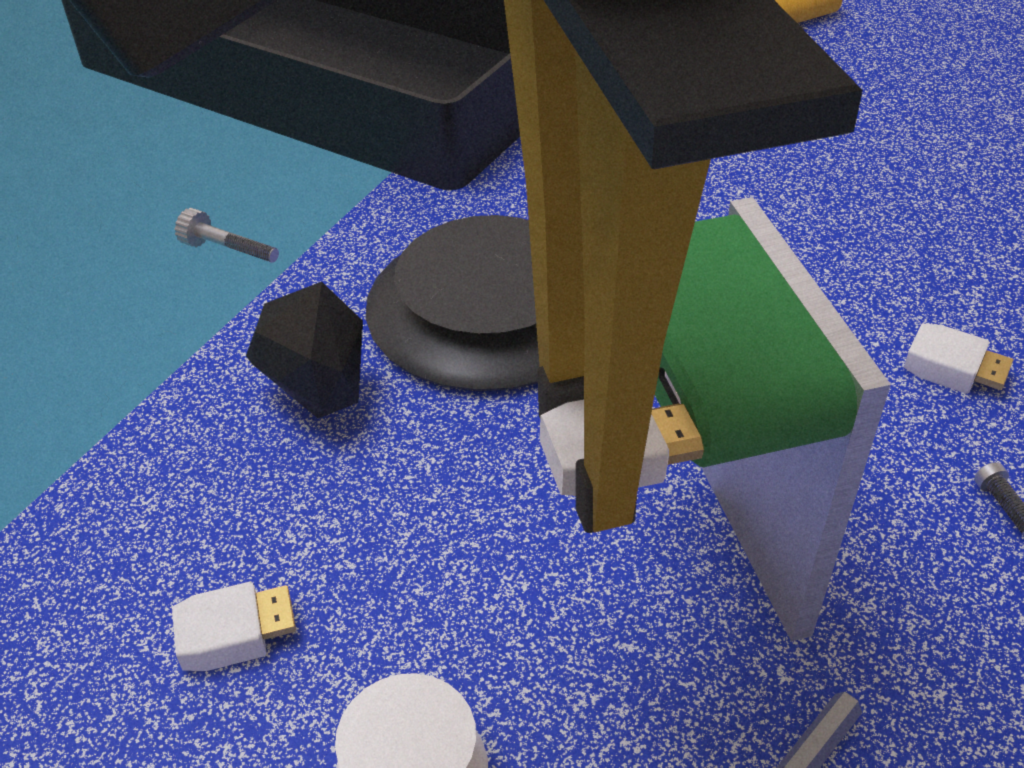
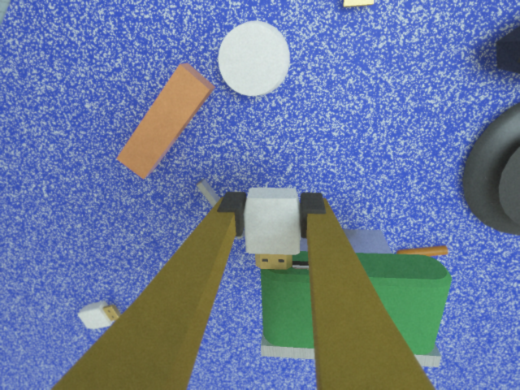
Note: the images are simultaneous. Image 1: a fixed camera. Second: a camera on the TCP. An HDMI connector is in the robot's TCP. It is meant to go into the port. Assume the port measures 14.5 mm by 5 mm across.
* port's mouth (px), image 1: (670, 390)
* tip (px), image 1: (691, 427)
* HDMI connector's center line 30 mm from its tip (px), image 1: (557, 453)
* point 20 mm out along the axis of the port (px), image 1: (584, 408)
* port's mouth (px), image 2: (307, 265)
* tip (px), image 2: (273, 265)
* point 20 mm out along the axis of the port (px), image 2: (308, 219)
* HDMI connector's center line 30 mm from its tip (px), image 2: (272, 196)
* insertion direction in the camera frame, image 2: [0.03, 0.91, 0.41]
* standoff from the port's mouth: 0.2 mm
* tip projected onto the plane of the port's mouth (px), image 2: (273, 266)
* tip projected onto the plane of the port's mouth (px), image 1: (692, 427)
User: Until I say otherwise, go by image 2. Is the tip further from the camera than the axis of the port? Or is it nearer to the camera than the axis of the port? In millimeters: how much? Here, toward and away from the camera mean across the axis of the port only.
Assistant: nearer, 1.3 mm
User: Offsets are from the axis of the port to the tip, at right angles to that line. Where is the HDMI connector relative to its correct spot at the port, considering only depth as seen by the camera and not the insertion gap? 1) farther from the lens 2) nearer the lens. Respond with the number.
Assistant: 2
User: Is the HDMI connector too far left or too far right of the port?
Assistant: left
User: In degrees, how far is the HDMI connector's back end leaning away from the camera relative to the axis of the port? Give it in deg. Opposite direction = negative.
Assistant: -2
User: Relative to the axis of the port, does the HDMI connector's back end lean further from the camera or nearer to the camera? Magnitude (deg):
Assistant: nearer, 2°
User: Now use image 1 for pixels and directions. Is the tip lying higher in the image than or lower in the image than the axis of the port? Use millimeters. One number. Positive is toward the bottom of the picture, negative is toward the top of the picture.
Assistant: 8.7
